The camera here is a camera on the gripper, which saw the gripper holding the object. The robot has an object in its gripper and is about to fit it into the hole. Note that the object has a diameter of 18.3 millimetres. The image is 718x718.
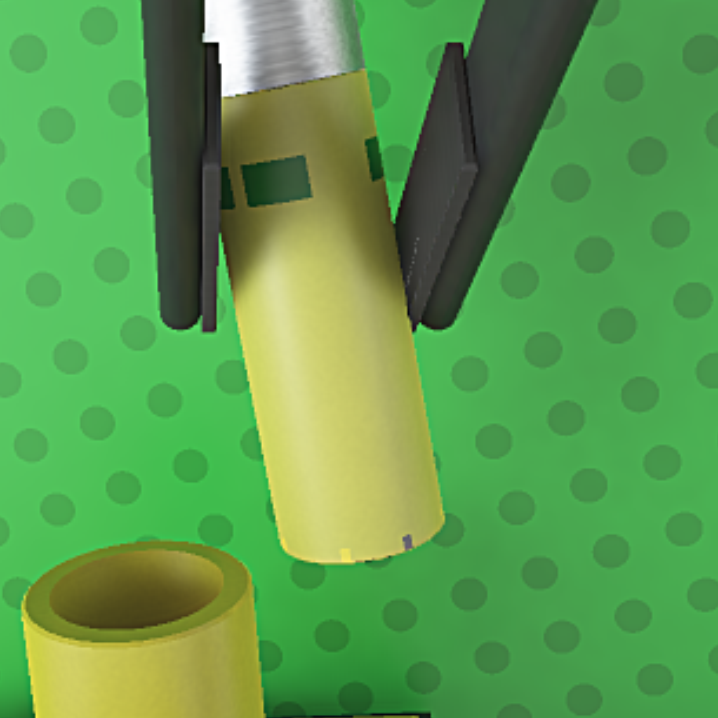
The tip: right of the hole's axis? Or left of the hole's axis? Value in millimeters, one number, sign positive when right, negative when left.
25.3
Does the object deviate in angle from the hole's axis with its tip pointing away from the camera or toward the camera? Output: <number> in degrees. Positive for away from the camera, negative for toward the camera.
-3
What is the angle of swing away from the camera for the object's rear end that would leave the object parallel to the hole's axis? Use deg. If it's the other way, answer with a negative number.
-3
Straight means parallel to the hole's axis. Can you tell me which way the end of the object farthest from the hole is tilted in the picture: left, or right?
Left
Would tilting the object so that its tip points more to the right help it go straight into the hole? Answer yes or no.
no
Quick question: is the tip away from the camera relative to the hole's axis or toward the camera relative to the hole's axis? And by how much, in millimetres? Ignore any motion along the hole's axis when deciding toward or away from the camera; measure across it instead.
3.5 mm away
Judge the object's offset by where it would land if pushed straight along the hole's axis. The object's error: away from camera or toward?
Away from the camera.
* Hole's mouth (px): (136, 587)
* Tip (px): (362, 531)
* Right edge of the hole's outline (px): (224, 579)
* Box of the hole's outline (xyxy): [49, 550, 223, 630]
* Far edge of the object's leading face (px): (352, 503)
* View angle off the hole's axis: 65°
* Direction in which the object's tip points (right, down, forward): [0.19, 0.97, 0.14]
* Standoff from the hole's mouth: 2.7 mm
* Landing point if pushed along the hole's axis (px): (363, 554)
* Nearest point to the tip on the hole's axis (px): (134, 564)
